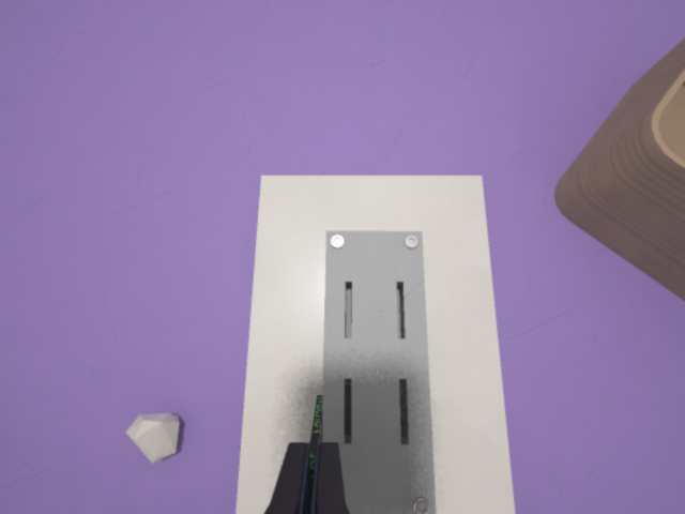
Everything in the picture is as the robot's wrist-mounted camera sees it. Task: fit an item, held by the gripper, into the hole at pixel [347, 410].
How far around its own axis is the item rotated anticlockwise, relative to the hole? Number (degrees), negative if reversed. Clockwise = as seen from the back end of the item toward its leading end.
0
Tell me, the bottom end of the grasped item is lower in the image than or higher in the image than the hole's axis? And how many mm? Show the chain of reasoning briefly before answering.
Leading end at x=320, y=425, hole at x=347, y=410
Gap along the axis ≈ 11.1 mm
Pushed straight in, it lands at x=322, y=418
Its miss has a component of 7.8 px toward the bottom of the picture
Scale that way ≈ 2.63 px/mm
Offset = 7.8 / 2.63 = 3.0 mm
So: 3.0 mm lower
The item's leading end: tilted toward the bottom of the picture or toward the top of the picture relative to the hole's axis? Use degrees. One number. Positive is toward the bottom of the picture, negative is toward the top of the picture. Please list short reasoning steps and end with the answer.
Leading end at x=320, y=425
30 mm back along its center line: x=313, y=487
If it were straight, that would be at x=311, y=451
The difference has a component of 37.6 px toward the bottom of the picture
At about 3.89 px/mm, that's 37.6 / 3.89 = 9.7 mm
Its back end leans asin(9.7 / 30) = 19° that way, so its leading end points toward the top of the picture
So: -19
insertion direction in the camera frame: [0.02, 0.24, 0.97]
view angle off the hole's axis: 11°
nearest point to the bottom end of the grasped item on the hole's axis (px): x=347, y=416
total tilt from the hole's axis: 19°
